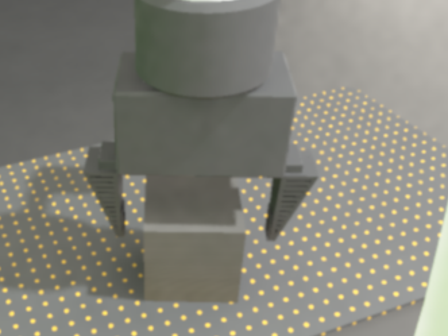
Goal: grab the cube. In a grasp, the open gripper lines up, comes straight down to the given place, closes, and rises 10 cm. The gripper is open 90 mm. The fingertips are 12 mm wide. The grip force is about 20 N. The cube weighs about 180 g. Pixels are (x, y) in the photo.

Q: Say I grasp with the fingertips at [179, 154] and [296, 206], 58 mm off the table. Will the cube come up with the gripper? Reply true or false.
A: false
